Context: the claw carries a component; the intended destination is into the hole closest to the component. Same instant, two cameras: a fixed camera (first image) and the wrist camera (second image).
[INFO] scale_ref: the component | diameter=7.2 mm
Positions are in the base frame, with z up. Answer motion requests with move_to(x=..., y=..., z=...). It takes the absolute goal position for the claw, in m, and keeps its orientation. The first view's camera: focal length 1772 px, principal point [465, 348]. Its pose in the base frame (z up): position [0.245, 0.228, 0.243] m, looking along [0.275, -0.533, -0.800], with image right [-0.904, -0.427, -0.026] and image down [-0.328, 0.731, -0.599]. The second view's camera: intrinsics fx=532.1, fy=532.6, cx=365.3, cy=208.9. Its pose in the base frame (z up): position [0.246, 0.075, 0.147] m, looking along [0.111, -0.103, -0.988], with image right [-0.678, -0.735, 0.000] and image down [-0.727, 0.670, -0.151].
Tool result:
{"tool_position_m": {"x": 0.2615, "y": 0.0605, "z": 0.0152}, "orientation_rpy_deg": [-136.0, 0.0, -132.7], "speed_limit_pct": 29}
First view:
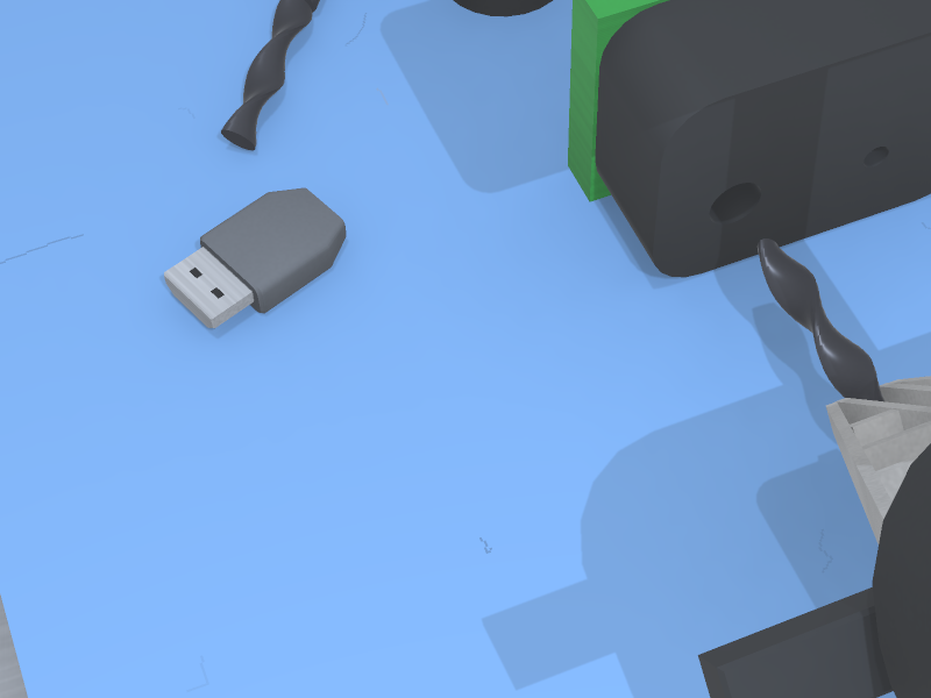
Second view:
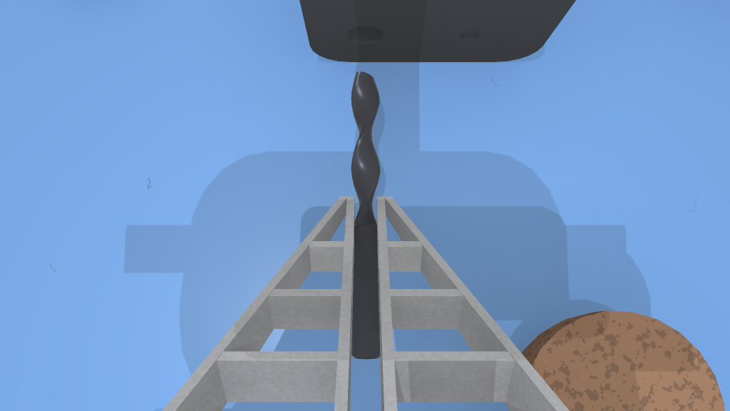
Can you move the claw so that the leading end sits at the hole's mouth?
move_to(x=0.2701, y=0.0526, z=0.0144)
